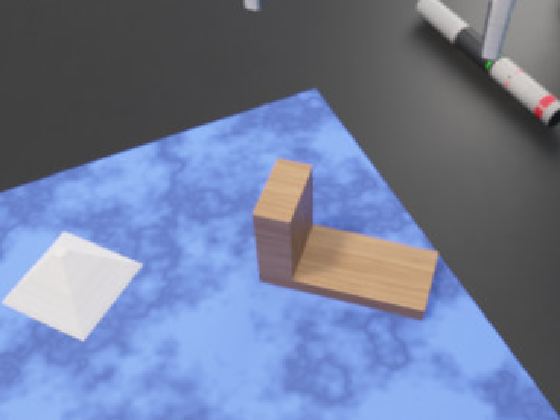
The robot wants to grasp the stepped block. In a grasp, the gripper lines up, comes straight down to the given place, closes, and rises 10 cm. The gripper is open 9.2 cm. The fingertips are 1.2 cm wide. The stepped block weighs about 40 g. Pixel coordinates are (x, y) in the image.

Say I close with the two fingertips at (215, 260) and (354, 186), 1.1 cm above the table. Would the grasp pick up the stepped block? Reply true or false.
false
